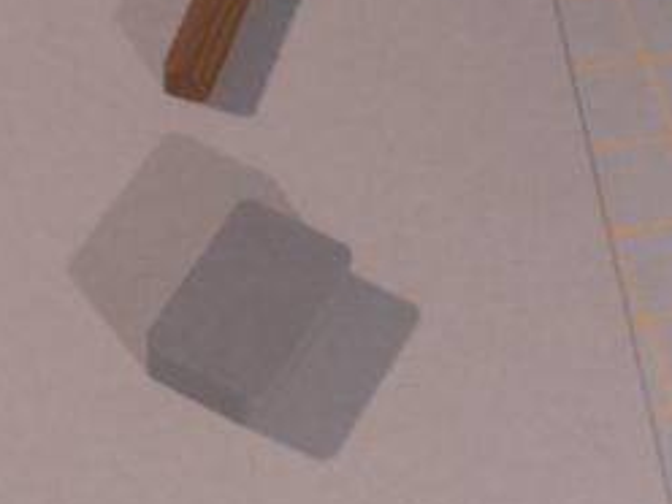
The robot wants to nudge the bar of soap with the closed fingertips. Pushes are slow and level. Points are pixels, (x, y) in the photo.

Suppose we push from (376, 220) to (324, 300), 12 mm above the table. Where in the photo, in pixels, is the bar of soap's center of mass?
(249, 311)

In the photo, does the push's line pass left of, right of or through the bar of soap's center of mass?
Right of it

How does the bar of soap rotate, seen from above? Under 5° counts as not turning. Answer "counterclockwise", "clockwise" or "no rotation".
clockwise
